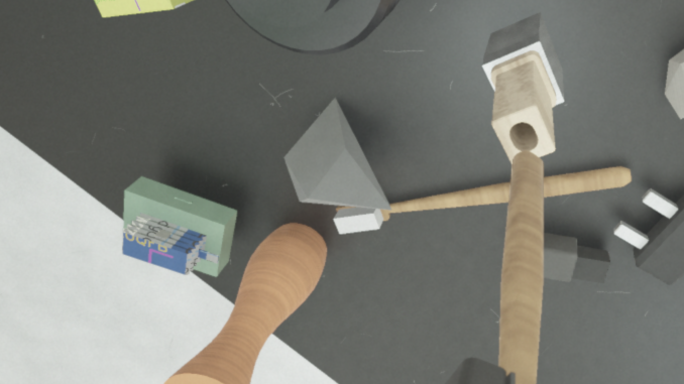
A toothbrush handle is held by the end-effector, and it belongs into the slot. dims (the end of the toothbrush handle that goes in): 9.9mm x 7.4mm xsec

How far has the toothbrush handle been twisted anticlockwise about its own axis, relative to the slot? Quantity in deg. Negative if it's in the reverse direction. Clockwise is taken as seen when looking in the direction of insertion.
+37

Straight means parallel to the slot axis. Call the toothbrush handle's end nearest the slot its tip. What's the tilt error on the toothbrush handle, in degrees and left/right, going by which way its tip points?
2° right

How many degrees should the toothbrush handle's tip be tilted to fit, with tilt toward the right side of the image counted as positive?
-2°

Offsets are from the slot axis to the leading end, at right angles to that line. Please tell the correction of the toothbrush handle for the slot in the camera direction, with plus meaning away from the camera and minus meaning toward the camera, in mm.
-2.6 mm

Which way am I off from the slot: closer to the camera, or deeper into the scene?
Deeper into the scene.

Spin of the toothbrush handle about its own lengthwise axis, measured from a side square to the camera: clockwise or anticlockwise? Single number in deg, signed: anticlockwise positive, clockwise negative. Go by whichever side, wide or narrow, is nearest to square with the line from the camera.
-28

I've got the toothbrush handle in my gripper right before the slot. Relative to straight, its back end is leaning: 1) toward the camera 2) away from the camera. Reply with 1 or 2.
1

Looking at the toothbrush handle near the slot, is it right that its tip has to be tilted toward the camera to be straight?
Yes

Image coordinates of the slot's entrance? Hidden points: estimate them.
(523, 137)

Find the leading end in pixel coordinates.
(528, 157)

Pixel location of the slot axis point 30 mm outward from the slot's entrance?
(523, 189)

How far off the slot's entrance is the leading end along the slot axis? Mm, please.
8.5 mm

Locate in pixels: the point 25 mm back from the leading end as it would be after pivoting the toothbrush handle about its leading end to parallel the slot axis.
(528, 204)

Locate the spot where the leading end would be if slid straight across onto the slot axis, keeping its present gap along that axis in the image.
(523, 150)

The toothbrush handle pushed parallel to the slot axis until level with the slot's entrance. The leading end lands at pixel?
(528, 144)
